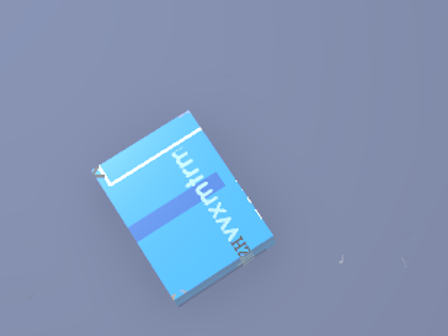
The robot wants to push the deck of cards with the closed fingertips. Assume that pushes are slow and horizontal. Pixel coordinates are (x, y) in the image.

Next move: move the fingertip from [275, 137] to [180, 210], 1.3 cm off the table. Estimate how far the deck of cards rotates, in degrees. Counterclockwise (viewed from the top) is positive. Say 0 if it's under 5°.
0
